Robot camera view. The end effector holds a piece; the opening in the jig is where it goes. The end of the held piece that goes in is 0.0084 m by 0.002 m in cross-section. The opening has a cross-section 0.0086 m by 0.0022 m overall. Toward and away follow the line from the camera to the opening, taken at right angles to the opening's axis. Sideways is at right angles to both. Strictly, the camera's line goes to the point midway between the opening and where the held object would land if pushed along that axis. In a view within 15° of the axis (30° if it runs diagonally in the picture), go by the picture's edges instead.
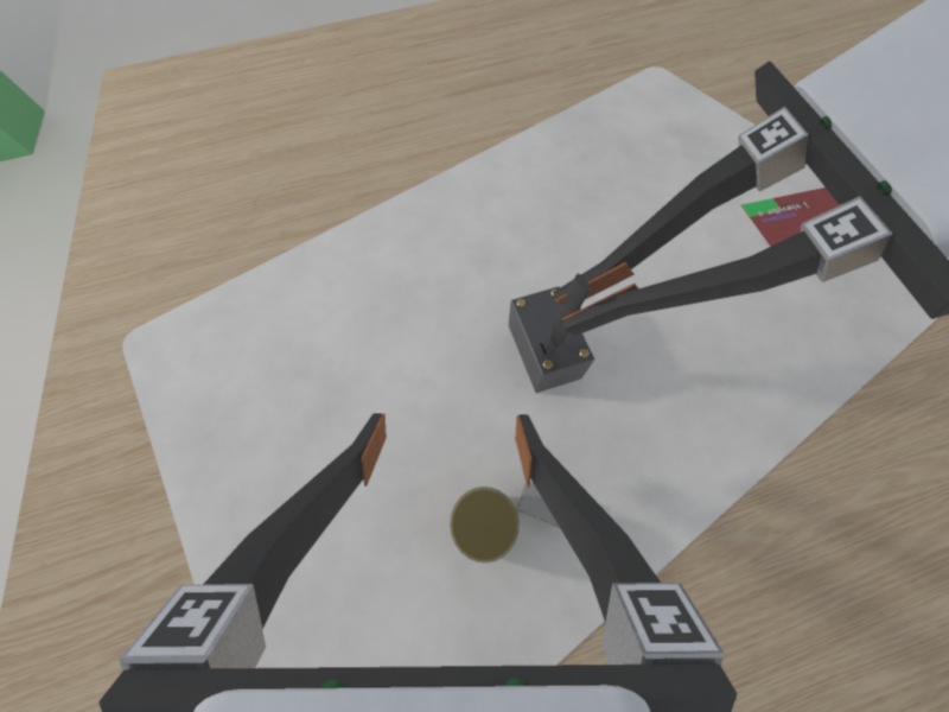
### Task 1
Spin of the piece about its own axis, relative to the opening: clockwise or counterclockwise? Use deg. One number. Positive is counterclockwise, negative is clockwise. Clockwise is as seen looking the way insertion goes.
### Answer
7.0
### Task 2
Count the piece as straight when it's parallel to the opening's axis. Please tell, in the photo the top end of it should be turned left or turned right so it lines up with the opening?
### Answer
left
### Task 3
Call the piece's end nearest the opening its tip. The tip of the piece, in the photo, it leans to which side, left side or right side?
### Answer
left
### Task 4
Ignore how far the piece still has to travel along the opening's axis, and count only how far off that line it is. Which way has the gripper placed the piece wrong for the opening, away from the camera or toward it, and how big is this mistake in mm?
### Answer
Away from the camera, 4 mm.
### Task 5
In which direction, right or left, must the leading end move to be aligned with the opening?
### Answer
Left
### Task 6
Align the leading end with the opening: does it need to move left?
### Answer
Yes
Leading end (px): (554, 344)
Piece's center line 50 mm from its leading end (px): (572, 303)
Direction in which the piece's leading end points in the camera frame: [0.01, 0.39, 0.92]
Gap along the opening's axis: 2 mm
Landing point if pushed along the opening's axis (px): (553, 345)
